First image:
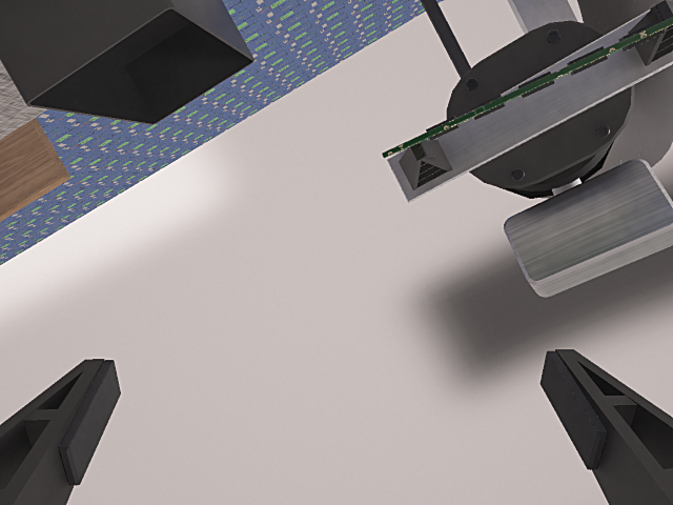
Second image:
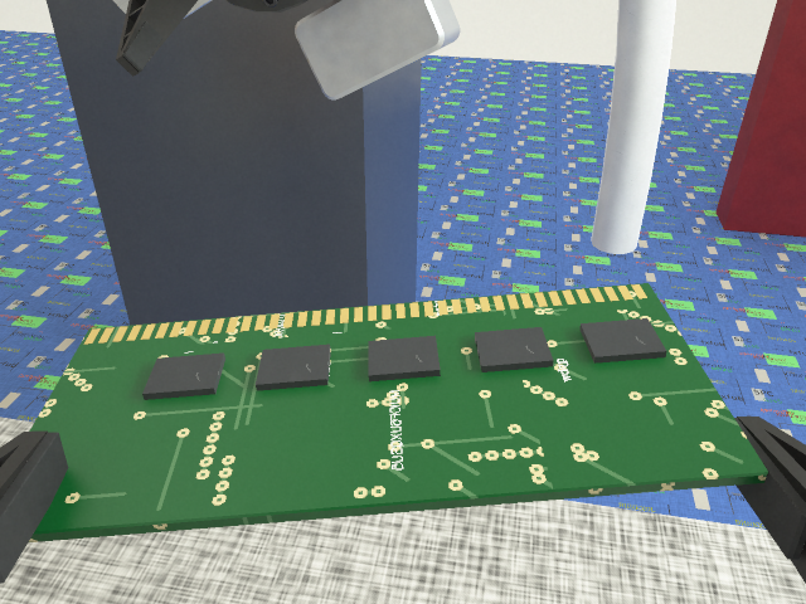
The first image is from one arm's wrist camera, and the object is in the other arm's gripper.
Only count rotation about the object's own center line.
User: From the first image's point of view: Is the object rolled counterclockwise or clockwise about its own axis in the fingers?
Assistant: Clockwise
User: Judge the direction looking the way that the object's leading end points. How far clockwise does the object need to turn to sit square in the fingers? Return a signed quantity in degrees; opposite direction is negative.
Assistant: 5
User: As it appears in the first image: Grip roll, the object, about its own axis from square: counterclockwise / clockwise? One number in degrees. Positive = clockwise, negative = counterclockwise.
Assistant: 5
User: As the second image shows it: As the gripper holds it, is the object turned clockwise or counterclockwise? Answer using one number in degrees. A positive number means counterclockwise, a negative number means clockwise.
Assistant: 5
